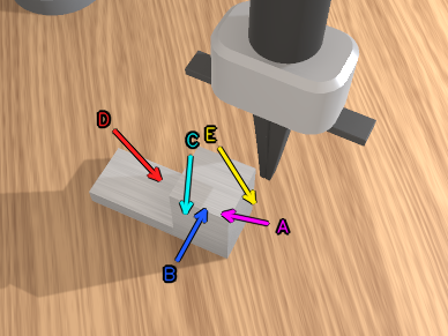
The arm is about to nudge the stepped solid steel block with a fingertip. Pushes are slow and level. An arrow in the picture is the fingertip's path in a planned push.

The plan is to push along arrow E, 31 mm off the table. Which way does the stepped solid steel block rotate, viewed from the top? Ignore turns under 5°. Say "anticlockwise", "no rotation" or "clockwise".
clockwise
